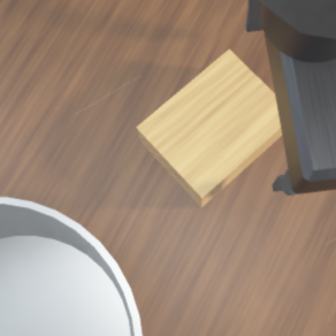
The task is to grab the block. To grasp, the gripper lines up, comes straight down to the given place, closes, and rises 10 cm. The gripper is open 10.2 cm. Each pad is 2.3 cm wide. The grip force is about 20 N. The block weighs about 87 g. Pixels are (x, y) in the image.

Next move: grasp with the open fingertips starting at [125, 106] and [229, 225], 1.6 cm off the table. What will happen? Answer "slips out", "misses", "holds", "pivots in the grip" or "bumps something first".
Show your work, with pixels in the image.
Way in: clear.
The fingers overlap it by 1.5 cm from their tips.
Width at the pads: 5.9 cm
Once gripped, the pads press on it head-on.
Weight: about 87 g
Center of mass: [215, 129], 3.4 cm horizontally from the middle of where it's gripped
The pads can hold that.
Answer: holds
